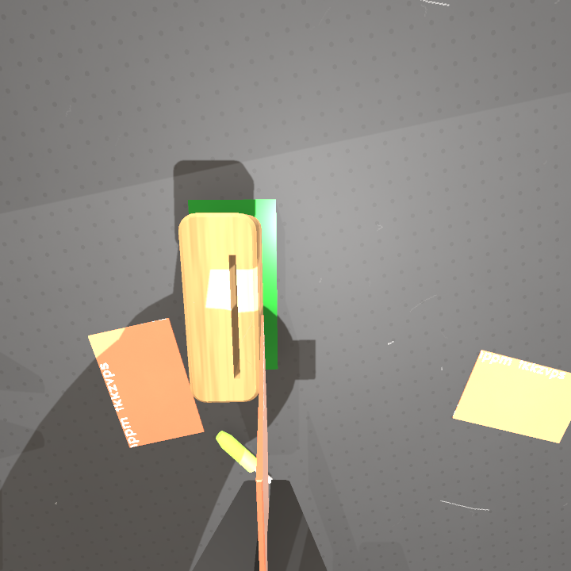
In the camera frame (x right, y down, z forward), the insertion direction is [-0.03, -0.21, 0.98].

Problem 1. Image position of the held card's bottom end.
[264, 377]
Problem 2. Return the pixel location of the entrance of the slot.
[234, 319]
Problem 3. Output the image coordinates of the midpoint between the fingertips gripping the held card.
[267, 487]
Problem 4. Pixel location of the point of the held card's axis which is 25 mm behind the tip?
[264, 410]
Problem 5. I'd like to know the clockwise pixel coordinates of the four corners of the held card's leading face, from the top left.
[261, 318], [263, 318], [267, 432], [265, 432]
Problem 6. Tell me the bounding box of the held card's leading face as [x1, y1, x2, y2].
[261, 318, 267, 432]
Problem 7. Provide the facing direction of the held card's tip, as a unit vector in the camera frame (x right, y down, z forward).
[-0.07, -0.16, 0.98]
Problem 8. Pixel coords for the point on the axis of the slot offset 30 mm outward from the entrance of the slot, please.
[223, 347]
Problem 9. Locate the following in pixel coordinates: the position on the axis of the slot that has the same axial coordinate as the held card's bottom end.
[231, 326]
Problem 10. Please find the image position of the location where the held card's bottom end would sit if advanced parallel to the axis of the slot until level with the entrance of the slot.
[265, 367]
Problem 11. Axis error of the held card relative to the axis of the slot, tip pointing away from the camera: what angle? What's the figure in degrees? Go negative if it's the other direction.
3
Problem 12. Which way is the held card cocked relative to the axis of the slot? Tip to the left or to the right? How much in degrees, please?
2° left
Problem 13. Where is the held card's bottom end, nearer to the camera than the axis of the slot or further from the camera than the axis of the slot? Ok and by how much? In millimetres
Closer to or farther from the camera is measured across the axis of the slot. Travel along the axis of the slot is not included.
19 mm further
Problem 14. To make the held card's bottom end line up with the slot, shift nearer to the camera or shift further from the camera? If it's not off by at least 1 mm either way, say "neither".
Nearer
